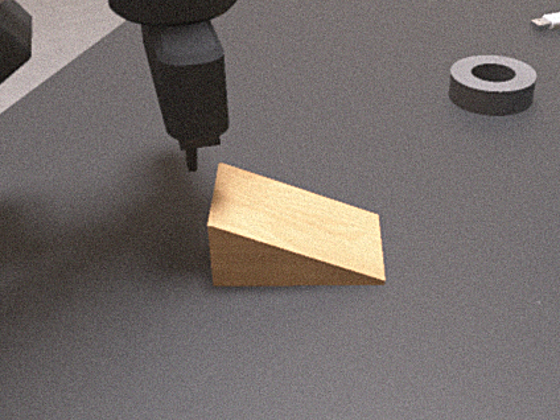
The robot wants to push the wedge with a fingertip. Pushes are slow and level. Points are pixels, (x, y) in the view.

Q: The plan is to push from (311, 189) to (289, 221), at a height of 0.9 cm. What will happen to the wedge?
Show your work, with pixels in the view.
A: In the view, it goes mostly down.
The center of mass is at (276, 231). Projected to the push's height, it's at (276, 238).
The push's line passes through the center of mass.
Pushing down, through the center of mass, slides it with almost no turn.
Answer: It slides along with almost no turn.
